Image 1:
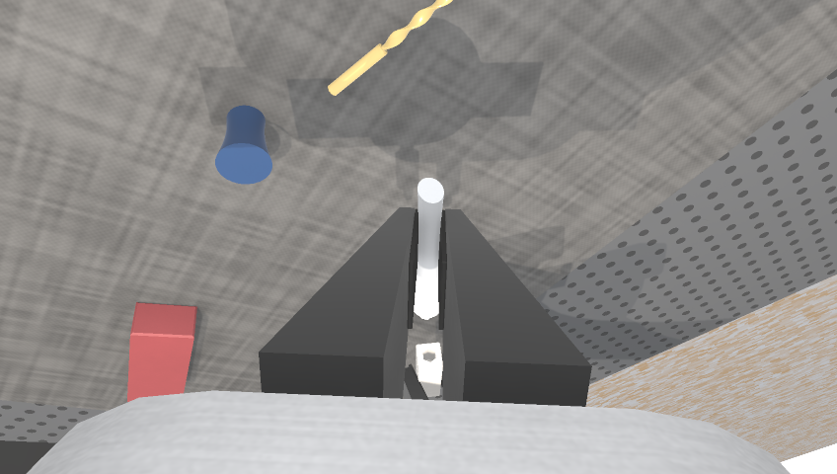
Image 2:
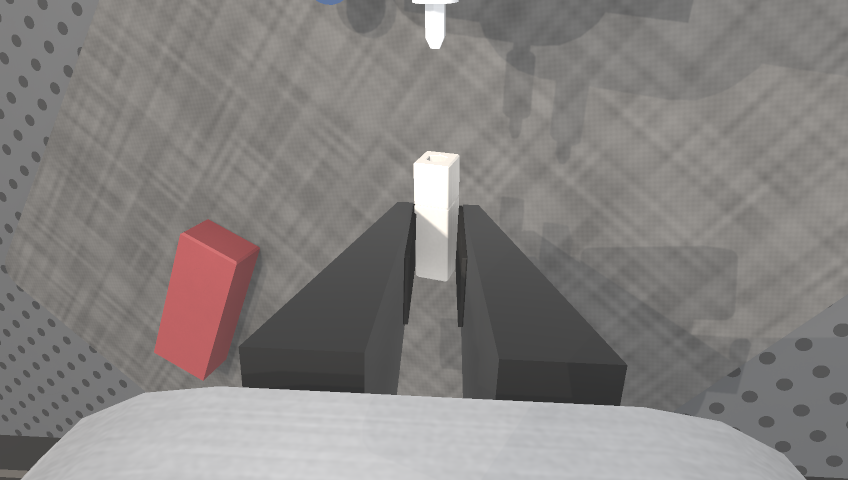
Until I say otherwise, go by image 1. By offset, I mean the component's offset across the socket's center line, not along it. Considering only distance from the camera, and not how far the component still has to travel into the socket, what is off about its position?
It is too far from the camera
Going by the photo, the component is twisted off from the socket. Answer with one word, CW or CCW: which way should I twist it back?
CW
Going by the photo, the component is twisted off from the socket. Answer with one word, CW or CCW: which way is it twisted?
CCW
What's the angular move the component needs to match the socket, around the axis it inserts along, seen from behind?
10 degrees clockwise
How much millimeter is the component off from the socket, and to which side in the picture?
2.0 mm to the left
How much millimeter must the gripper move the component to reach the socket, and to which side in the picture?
2.0 mm to the right
